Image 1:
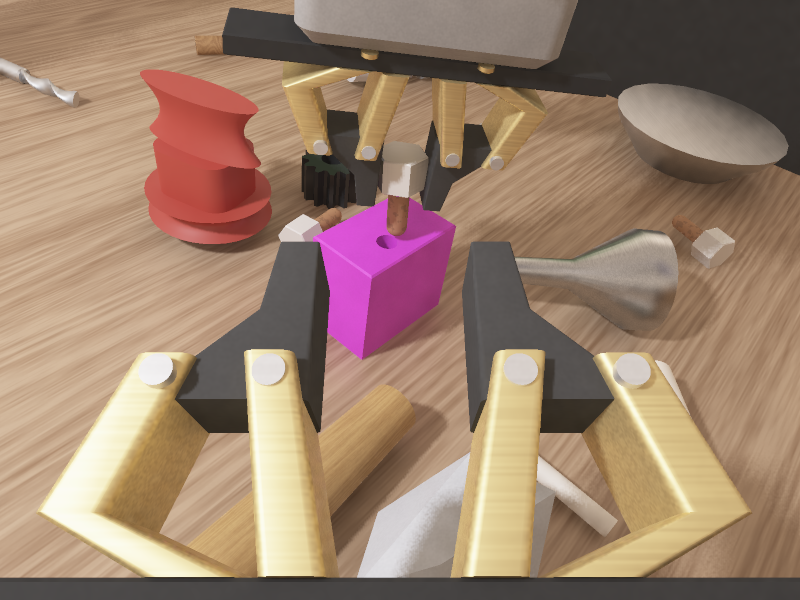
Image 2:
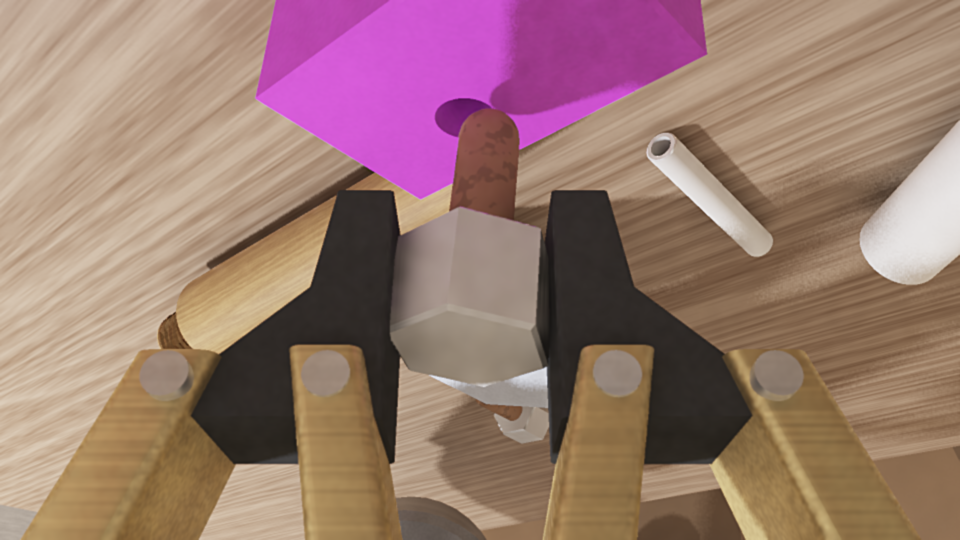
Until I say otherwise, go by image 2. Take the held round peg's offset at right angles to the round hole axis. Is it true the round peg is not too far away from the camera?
Yes

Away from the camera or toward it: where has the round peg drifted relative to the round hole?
Toward it

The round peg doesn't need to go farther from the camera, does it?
Yes, it does.

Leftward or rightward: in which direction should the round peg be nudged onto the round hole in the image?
Leftward

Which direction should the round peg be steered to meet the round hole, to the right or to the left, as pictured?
It should be steered to the left.

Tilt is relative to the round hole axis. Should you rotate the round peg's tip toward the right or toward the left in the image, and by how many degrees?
Toward the left, 3°

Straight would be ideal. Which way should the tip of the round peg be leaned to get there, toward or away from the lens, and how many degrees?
Toward the lens, 3°

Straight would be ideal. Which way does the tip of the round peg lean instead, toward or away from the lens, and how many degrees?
Away from the lens, 3°

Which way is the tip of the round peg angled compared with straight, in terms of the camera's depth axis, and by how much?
Away from the camera, 3°
